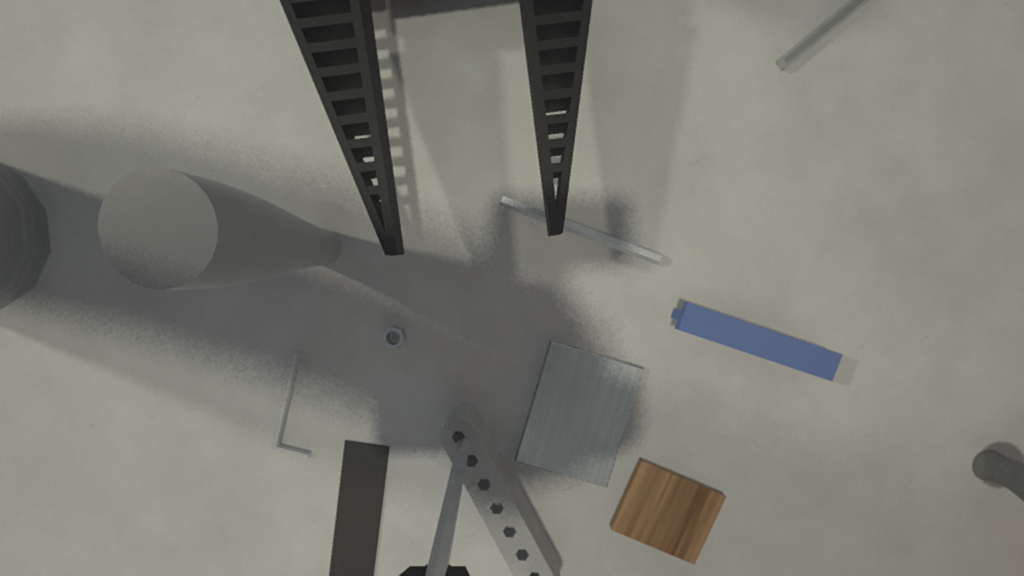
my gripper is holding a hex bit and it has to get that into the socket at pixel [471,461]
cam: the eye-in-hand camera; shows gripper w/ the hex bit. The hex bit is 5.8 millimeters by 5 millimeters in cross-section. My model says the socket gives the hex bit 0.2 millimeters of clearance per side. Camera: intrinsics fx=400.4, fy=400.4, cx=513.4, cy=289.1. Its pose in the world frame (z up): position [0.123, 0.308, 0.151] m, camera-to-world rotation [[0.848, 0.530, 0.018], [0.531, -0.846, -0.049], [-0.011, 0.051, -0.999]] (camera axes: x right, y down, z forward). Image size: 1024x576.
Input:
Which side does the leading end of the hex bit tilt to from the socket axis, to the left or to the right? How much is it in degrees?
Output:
left, 3 deg

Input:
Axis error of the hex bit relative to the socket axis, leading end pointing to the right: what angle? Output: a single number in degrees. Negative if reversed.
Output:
-3

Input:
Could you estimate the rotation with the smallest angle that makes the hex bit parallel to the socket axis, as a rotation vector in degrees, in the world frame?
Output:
[-1, -3, 0]

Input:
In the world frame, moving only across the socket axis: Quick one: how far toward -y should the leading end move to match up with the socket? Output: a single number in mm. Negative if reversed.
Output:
5.8

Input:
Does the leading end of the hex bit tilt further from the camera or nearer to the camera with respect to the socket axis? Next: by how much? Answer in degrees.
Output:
nearer, 2 deg

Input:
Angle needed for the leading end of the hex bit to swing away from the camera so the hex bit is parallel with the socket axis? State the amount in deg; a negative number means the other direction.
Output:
2

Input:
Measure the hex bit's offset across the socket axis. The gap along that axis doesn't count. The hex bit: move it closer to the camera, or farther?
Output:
Farther

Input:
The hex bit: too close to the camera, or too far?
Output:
Too close

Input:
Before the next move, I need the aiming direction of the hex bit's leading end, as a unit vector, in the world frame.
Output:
[-0.05, 0.02, -1.00]

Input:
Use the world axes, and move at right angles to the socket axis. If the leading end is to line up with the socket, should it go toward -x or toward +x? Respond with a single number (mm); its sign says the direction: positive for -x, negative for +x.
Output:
-7.3
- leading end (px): [463, 444]
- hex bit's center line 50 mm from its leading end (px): [447, 520]
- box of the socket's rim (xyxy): [464, 455, 478, 467]
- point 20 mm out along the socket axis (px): [465, 485]
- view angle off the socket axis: 27 deg
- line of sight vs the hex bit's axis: 27 deg
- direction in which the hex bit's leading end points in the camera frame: [-0.03, -0.09, 1.00]
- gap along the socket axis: 2.6 mm
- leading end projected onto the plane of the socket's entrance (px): [464, 441]
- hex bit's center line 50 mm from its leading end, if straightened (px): [441, 514]
